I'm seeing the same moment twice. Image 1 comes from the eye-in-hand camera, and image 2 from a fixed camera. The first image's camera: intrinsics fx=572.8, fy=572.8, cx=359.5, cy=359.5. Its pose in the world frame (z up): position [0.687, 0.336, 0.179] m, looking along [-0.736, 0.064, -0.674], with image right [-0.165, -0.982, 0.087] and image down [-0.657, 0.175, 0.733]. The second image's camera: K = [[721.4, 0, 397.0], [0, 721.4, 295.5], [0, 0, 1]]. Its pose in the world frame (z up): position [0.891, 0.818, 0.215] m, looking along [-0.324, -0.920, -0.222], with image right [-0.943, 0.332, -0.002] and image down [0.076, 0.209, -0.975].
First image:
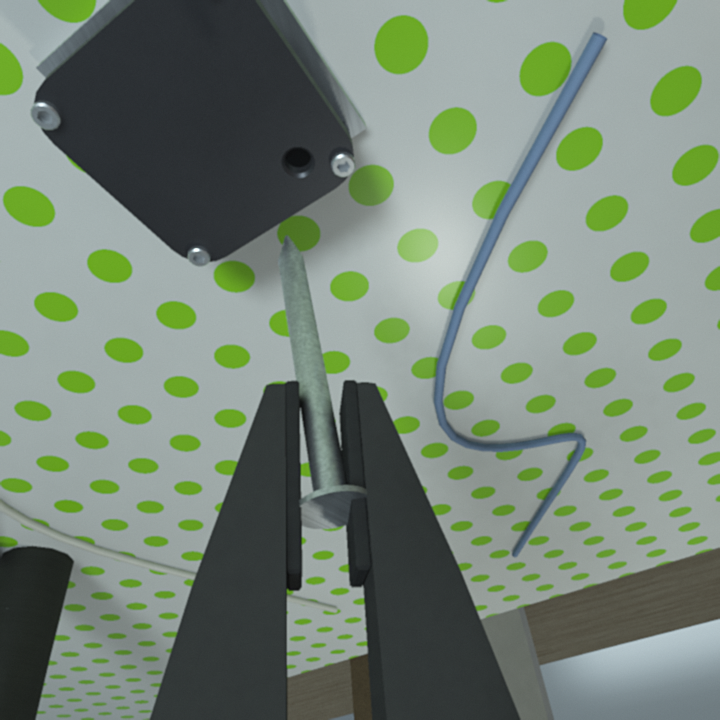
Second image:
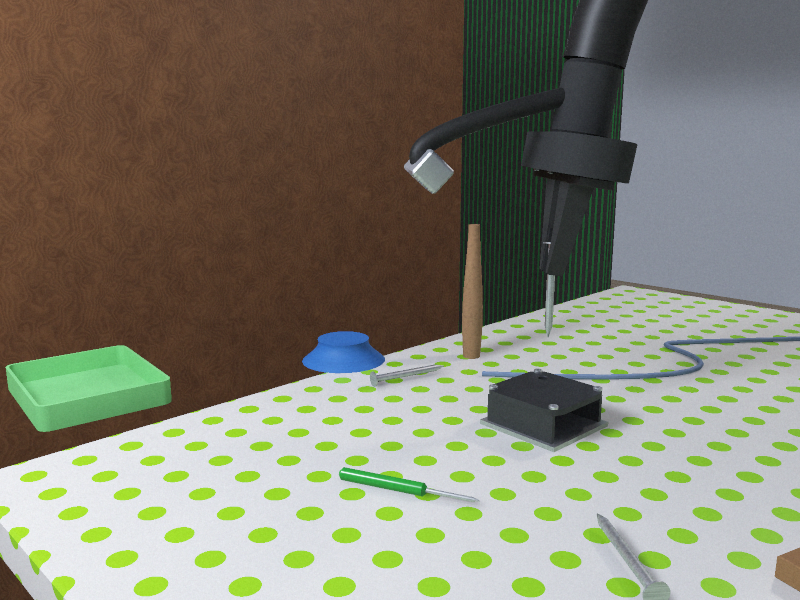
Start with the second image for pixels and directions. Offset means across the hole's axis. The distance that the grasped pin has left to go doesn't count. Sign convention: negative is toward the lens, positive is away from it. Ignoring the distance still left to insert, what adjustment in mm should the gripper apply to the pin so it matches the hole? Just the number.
3
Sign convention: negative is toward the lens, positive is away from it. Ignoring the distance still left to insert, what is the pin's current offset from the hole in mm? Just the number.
-3
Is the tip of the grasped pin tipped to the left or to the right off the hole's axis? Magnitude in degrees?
0°
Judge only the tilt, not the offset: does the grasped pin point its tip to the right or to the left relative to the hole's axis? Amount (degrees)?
0°
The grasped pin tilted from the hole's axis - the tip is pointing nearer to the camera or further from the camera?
Nearer
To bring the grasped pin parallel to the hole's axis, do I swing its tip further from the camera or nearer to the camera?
Further
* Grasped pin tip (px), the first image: (286, 237)
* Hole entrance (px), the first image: (298, 162)
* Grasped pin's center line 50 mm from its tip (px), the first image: (315, 401)
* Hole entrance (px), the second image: (542, 377)
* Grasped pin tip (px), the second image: (548, 337)
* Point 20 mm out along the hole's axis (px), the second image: (544, 352)
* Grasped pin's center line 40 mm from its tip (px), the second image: (550, 285)
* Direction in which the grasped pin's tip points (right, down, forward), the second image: [-0.02, 0.99, 0.12]
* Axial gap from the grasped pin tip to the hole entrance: 33 mm
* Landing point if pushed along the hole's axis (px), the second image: (546, 378)
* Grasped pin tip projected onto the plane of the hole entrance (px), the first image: (286, 167)
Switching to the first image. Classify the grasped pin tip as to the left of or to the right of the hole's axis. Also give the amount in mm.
Left, 3 mm
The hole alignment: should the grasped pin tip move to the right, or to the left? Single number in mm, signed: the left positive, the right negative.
-3
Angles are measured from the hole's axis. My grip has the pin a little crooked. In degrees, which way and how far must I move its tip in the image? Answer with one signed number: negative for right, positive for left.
-6°
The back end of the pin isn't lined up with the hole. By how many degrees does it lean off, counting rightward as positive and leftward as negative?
+6°
